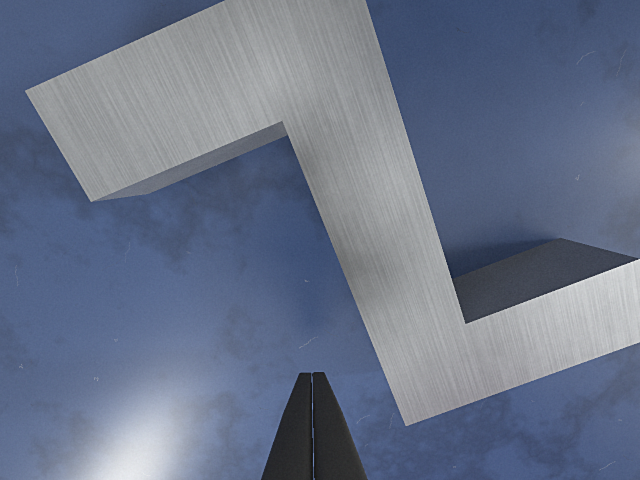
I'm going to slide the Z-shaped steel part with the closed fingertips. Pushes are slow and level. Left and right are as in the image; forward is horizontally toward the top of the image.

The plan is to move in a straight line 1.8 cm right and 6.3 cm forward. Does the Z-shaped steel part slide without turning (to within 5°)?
Yes.

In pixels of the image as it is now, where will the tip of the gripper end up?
(373, 189)
